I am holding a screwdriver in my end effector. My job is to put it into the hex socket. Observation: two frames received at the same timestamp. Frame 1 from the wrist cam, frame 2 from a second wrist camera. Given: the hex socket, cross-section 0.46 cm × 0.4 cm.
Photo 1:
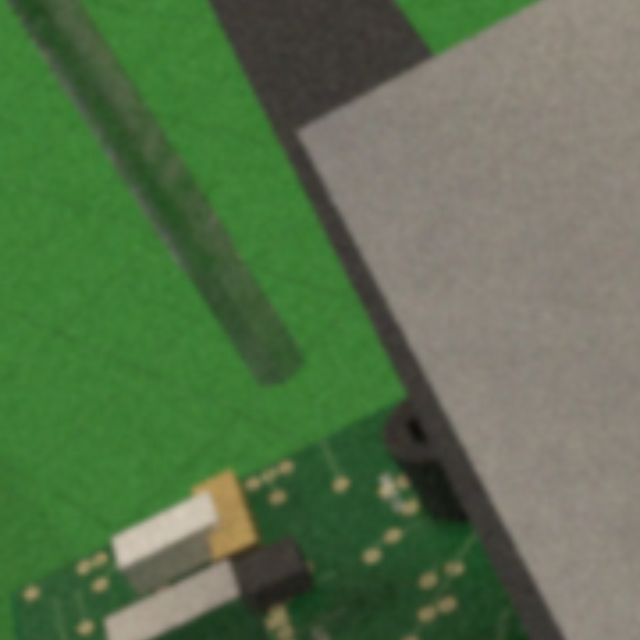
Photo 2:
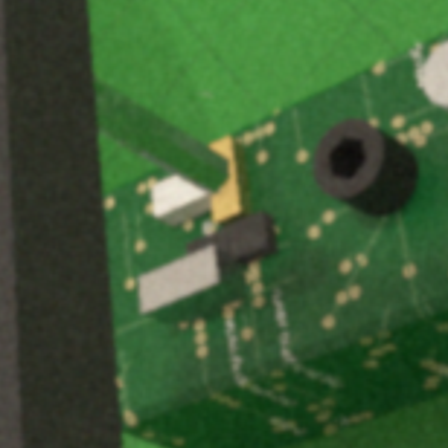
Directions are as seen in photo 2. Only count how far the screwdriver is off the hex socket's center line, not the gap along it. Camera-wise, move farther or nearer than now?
Nearer

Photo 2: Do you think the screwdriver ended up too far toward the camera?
No

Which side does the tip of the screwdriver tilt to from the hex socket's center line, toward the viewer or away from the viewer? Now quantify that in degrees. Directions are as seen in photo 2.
Toward, 3 degrees

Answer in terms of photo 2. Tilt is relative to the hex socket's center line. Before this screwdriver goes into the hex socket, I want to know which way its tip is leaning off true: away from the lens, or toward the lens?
Toward the lens

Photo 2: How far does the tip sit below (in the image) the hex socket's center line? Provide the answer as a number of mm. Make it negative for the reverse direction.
7

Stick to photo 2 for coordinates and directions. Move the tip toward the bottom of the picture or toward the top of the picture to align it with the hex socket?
Up

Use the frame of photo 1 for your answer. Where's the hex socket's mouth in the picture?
(436, 420)

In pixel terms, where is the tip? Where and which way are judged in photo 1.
(281, 369)

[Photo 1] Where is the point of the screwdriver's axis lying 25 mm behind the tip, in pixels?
(88, 70)

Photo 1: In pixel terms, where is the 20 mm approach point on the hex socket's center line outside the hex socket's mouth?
(298, 199)

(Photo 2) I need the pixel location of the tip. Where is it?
(217, 175)

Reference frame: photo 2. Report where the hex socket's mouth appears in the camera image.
(347, 157)

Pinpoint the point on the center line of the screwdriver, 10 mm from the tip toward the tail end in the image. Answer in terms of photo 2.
(143, 132)

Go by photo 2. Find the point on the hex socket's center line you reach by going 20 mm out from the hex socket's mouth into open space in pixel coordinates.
(209, 79)

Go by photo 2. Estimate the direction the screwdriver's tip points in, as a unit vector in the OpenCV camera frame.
[0.73, 0.47, 0.49]

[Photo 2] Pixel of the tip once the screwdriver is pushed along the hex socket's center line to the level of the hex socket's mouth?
(295, 216)

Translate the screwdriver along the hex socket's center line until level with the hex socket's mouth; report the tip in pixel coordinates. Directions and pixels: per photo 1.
(361, 493)
